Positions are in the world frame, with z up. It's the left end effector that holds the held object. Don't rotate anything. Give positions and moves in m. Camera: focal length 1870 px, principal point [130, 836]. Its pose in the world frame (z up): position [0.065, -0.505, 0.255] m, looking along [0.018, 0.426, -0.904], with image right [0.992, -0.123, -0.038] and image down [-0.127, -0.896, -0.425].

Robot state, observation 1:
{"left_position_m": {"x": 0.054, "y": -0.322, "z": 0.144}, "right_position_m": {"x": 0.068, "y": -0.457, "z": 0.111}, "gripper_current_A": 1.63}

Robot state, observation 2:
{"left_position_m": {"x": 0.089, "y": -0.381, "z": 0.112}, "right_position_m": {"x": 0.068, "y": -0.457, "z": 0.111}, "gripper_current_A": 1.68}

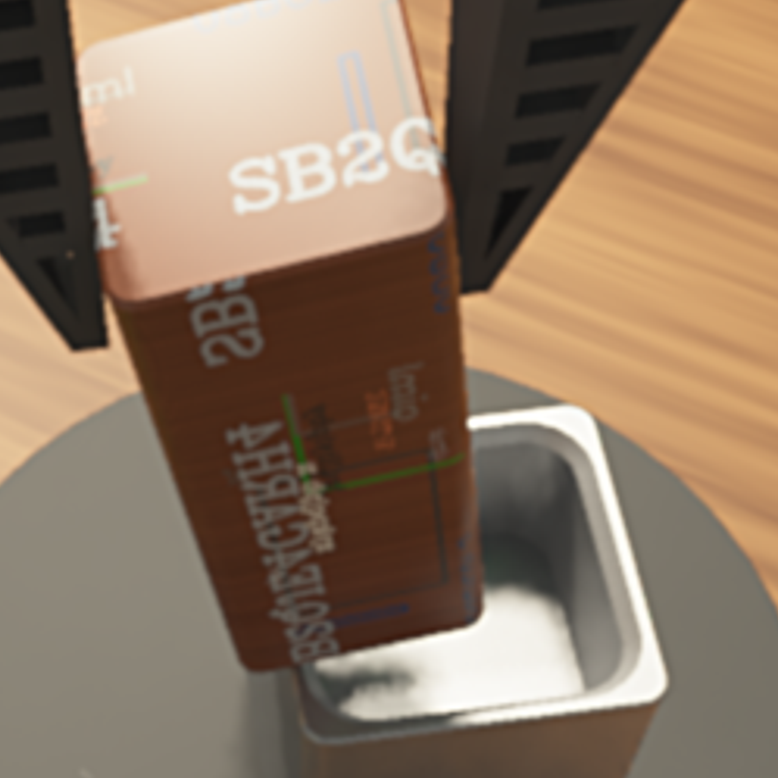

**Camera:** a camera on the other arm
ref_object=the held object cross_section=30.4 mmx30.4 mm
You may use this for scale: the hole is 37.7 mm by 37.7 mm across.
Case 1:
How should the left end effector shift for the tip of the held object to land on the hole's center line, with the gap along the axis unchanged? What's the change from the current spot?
{"x": 0.014, "y": -0.003, "z": 0.000}

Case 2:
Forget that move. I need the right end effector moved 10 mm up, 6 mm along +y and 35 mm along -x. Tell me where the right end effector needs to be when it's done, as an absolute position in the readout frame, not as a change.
{"x": 0.033, "y": -0.451, "z": 0.121}
